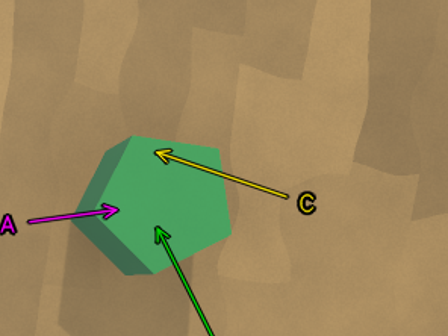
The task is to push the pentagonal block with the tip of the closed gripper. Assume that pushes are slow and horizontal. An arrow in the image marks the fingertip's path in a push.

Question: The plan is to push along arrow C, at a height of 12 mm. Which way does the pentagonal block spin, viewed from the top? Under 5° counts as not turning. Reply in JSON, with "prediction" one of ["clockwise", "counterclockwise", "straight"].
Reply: {"prediction": "counterclockwise"}

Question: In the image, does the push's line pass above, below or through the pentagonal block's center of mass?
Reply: Above it

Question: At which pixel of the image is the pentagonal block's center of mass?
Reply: (149, 205)
